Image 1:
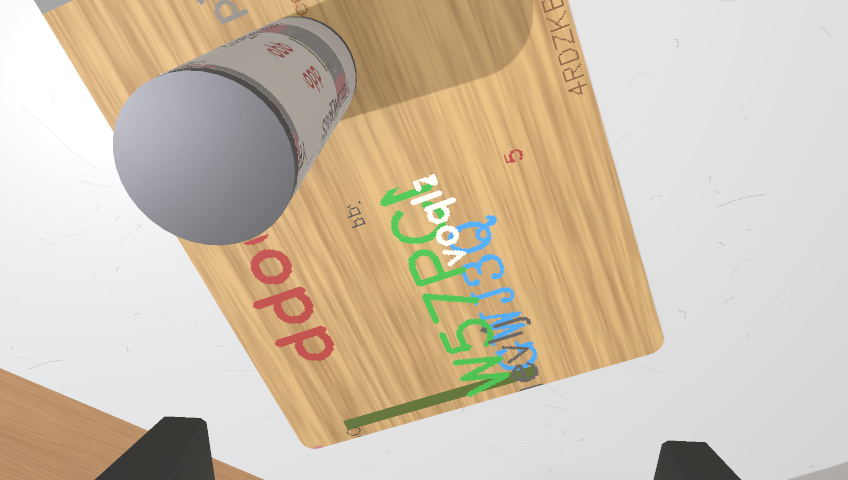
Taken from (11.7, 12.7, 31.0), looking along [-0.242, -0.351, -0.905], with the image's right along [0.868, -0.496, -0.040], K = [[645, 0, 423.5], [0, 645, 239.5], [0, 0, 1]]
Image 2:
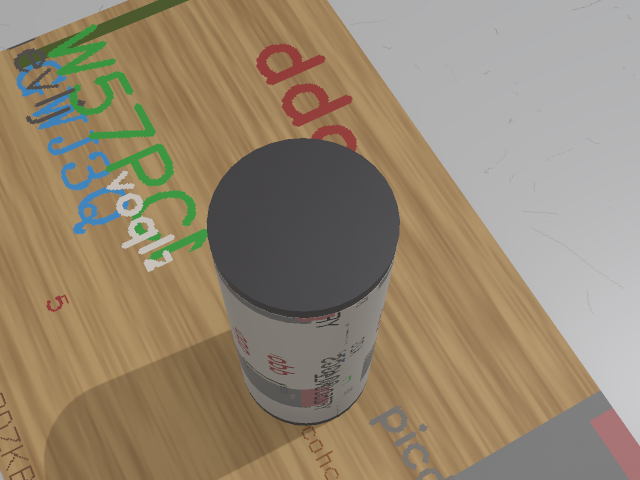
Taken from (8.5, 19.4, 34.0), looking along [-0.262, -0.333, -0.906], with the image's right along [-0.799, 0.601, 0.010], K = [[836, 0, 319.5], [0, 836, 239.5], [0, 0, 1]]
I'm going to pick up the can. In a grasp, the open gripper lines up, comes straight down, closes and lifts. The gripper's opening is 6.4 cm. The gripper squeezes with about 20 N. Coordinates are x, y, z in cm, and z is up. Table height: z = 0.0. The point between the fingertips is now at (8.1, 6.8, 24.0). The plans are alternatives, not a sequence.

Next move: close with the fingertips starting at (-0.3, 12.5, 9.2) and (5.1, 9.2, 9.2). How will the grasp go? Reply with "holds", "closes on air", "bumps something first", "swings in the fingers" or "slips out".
holds

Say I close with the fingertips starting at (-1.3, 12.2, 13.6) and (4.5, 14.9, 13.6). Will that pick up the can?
No

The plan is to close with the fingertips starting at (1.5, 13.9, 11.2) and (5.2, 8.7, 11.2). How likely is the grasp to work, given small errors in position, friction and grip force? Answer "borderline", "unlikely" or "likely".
likely

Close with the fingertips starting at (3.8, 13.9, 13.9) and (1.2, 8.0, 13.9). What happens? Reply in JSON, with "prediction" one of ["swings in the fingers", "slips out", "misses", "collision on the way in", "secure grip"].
{"prediction": "misses"}

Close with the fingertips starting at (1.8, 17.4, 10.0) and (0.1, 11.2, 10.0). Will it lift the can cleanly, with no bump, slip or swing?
No

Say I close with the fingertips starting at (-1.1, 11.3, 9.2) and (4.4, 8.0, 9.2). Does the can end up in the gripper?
Yes.

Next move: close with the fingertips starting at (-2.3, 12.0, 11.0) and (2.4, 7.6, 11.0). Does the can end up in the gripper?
No.

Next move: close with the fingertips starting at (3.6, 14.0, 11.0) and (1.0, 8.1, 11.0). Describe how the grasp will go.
It's held firmly, and lifts cleanly.

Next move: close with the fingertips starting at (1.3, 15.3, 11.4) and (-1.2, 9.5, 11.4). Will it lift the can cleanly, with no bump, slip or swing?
No.

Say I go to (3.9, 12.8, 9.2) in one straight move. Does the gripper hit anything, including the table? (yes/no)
yes

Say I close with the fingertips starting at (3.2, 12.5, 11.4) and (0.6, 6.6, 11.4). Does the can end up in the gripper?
No

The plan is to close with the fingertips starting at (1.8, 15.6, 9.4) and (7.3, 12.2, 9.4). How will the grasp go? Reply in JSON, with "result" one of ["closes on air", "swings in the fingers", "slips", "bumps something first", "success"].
{"result": "slips"}

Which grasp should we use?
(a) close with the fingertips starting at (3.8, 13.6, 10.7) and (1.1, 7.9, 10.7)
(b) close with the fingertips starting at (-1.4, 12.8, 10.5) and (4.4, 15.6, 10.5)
(a)
